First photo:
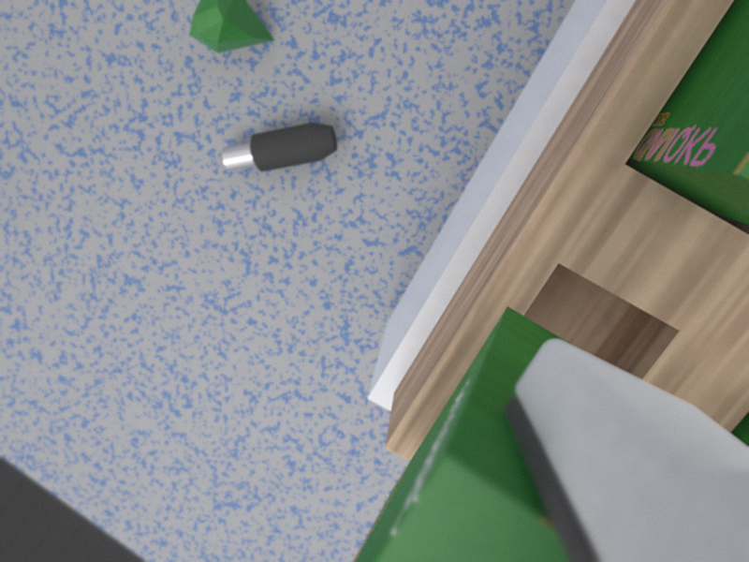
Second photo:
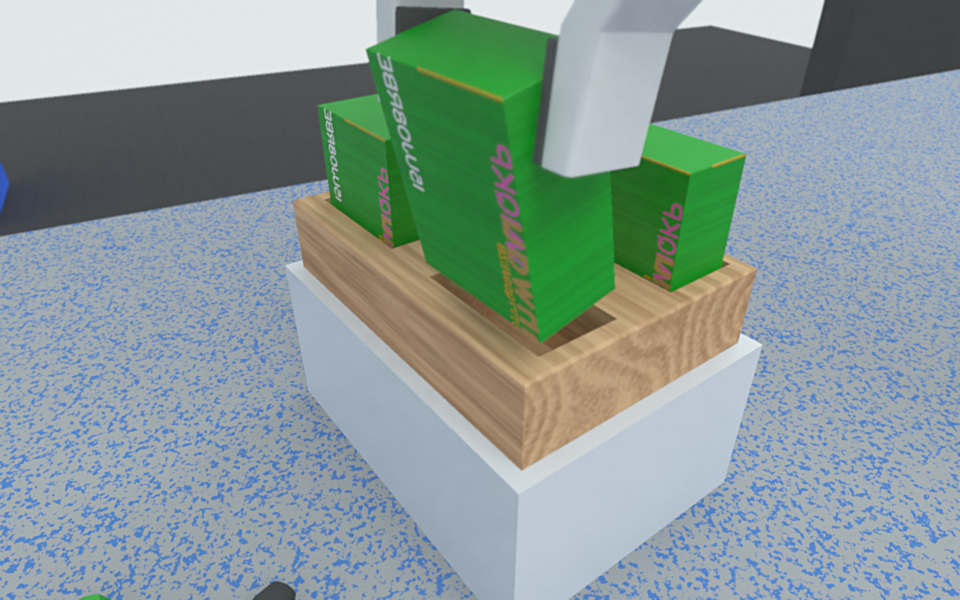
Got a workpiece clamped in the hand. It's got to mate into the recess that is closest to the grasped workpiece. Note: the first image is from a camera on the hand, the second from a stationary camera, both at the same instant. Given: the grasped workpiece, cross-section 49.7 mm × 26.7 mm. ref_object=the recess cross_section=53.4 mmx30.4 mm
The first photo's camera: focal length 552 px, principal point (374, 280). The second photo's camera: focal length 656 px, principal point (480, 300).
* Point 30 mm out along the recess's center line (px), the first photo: (583, 470)
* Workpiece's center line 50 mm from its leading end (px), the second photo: (486, 109)

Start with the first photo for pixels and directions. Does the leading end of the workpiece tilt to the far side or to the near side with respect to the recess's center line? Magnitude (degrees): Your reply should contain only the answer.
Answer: Far side, 9°

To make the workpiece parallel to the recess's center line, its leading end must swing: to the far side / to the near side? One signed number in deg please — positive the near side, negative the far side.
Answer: 9
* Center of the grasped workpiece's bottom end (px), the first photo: (502, 438)
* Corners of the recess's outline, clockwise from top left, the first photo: (558, 263), (679, 330), (542, 508), (434, 449)
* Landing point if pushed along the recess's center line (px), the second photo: (513, 319)
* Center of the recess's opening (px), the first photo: (550, 393)
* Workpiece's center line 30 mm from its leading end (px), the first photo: (483, 520)

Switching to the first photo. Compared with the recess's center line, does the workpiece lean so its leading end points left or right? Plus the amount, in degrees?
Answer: Right, 10°
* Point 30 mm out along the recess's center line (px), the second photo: (521, 206)
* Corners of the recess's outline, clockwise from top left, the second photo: (429, 276), (502, 249), (617, 318), (538, 357)

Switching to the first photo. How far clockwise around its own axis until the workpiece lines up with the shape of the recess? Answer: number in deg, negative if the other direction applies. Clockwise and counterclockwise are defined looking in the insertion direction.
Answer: 1
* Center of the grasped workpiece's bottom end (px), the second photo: (515, 275)
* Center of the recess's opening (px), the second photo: (518, 296)
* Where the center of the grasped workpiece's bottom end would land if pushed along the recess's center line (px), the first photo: (494, 404)
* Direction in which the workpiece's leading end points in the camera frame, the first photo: [0.31, -0.17, 0.93]

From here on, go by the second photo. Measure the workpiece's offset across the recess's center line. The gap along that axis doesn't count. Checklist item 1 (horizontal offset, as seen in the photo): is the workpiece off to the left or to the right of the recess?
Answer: Left

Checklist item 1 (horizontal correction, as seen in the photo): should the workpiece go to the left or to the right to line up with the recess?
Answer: Right
